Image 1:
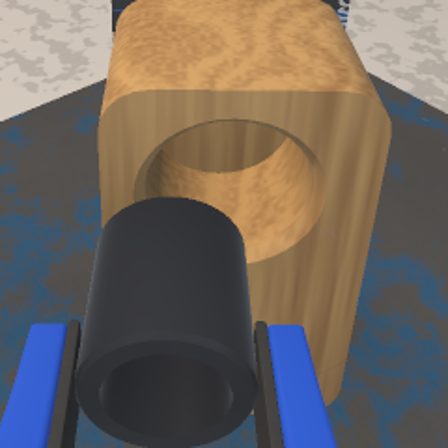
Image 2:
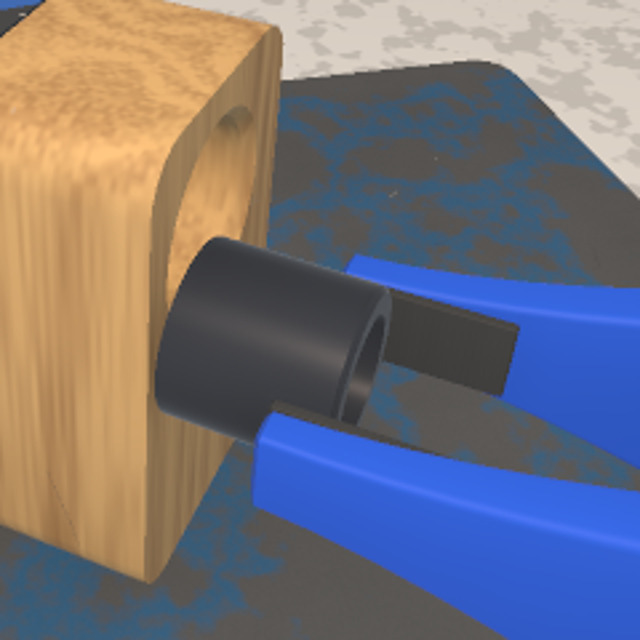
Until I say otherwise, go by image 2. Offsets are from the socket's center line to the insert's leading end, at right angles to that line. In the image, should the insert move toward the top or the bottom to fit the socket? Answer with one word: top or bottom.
top
